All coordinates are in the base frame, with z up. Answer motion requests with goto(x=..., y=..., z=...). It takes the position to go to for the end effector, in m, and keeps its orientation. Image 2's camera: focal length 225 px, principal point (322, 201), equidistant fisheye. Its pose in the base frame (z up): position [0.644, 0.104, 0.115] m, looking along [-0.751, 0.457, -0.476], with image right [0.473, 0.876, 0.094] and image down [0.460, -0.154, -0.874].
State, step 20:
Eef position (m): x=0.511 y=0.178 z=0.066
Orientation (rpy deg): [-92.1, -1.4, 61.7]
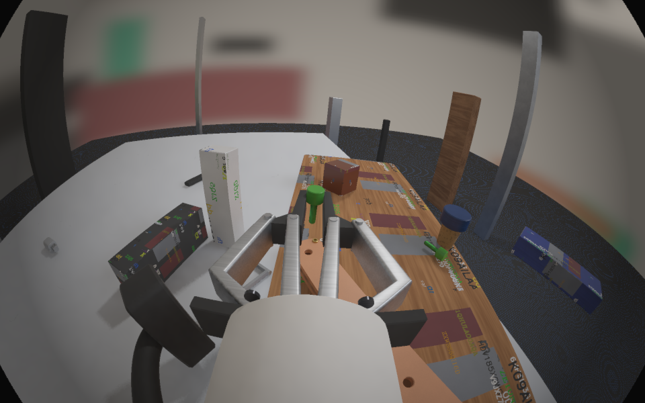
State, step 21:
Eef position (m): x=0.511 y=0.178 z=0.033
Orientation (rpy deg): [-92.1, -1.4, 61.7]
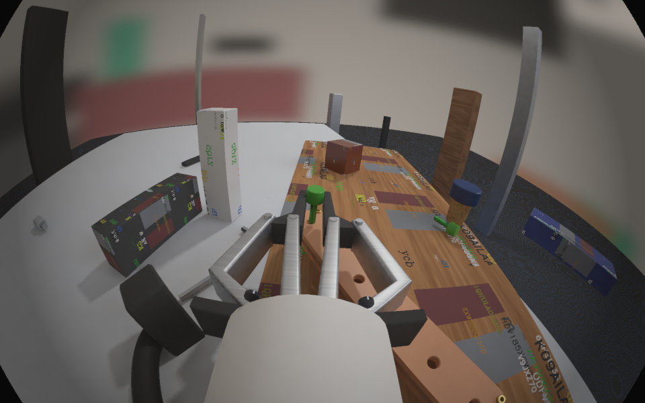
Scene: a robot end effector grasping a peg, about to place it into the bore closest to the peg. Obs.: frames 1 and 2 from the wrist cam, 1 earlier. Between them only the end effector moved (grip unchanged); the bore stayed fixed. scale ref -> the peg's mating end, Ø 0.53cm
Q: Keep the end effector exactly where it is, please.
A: goto(x=0.511, y=0.178, z=0.033)
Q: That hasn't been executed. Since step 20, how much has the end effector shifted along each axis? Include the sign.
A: x=0.000 y=0.000 z=-0.033
